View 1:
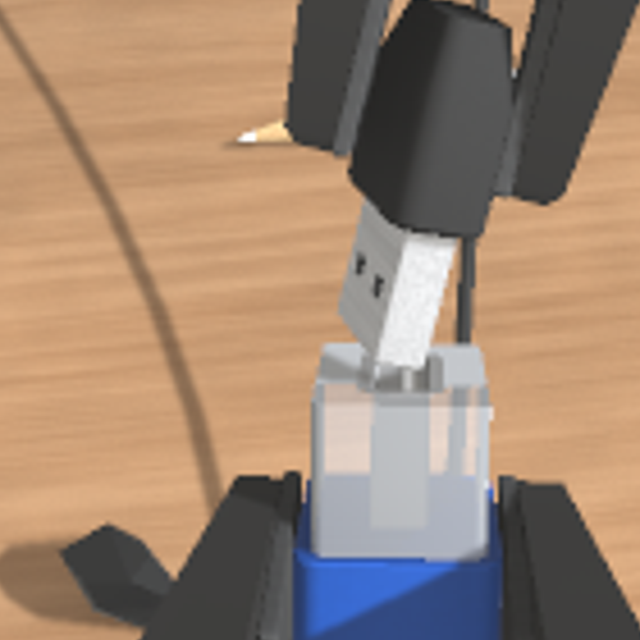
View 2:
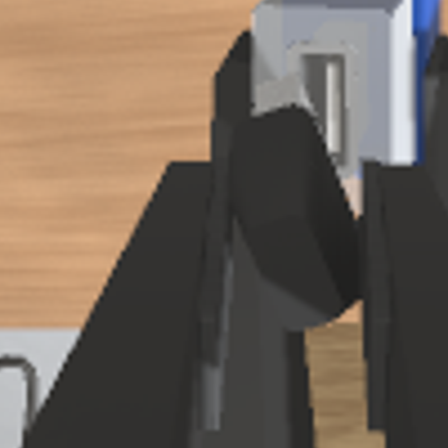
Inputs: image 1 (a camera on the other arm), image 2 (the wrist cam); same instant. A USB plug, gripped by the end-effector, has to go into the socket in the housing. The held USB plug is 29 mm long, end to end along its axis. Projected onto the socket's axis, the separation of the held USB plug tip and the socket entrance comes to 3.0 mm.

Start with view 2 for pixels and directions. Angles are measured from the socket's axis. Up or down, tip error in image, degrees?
Up 5°
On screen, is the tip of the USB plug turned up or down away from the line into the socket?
up
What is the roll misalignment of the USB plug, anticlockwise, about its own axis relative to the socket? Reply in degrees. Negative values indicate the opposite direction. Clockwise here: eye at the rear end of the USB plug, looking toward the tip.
19
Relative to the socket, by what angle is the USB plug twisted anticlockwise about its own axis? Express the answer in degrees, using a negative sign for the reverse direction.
19
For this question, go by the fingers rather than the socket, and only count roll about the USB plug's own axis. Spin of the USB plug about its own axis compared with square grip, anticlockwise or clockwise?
Anticlockwise
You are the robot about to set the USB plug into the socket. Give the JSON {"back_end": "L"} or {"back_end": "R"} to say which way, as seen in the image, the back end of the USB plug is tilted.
{"back_end": "R"}
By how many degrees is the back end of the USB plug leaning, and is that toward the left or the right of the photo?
13°, toward the right.
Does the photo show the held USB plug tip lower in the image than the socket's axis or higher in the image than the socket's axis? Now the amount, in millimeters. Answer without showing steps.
Lower, 1.0 mm
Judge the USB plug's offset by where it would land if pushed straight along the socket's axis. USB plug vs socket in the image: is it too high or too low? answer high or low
low
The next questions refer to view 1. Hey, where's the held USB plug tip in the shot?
(378, 341)
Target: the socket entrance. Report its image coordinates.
(401, 372)
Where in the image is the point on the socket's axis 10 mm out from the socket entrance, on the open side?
(403, 258)
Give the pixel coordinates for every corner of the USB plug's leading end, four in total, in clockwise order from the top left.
(335, 313), (382, 319), (424, 371), (373, 365)
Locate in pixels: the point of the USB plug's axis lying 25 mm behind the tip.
(449, 58)
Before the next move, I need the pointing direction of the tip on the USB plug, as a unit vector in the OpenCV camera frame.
[-0.23, 0.93, 0.27]
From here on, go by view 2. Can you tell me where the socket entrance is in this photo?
(322, 111)
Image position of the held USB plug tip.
(297, 128)
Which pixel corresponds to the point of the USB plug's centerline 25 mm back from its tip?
(295, 250)
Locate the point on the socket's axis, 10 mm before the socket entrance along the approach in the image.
(300, 145)
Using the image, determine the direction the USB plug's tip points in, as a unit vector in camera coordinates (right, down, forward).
[0.02, -0.35, 0.94]
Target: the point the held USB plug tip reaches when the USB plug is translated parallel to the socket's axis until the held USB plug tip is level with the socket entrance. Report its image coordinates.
(303, 118)
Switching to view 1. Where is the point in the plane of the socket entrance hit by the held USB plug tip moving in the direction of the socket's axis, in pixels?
(377, 374)
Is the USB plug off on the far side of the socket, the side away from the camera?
No
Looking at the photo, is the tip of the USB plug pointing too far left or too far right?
It's pointing too far left.
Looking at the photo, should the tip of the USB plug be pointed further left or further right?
It should be pointed further right.
